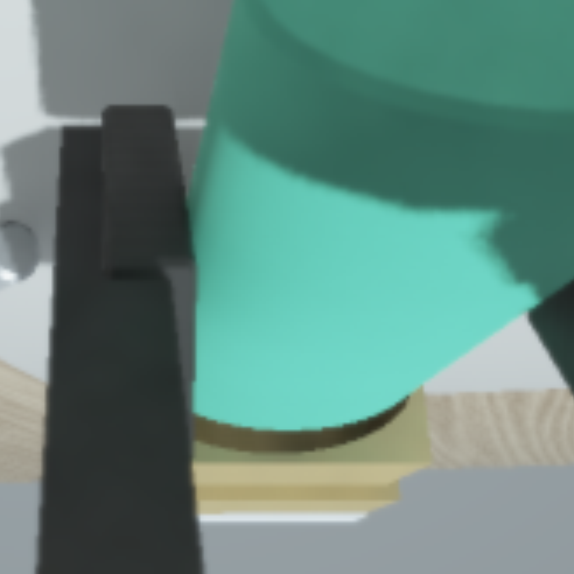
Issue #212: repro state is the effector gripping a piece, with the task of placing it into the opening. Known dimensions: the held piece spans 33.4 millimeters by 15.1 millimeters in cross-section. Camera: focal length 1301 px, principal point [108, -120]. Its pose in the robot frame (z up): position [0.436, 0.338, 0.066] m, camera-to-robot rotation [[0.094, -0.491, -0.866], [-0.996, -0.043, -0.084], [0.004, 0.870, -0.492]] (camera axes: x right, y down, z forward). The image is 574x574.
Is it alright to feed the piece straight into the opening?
Yes. It's lined up and straight, so slide it straight in.
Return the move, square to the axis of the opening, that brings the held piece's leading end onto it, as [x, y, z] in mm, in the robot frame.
[0.0, 0.2, -0.2]
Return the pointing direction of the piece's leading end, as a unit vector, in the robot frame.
[-1.00, -0.08, 0.00]
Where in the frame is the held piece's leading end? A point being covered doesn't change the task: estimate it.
[283, 365]
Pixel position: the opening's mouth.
[272, 376]
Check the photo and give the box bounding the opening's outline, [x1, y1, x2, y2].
[133, 303, 412, 453]
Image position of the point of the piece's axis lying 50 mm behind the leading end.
[354, 272]
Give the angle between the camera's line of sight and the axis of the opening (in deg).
11.4 degrees
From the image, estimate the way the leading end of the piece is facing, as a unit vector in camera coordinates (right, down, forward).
[-0.01, 0.49, 0.87]
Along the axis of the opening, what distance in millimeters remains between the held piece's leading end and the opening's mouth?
Can't tell exactly when looking along the axis: roughly 0 to 19 mm. A look from the side would help.
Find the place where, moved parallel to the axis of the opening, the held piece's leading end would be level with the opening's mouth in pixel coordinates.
[274, 377]
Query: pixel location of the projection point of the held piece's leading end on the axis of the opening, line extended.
[281, 364]
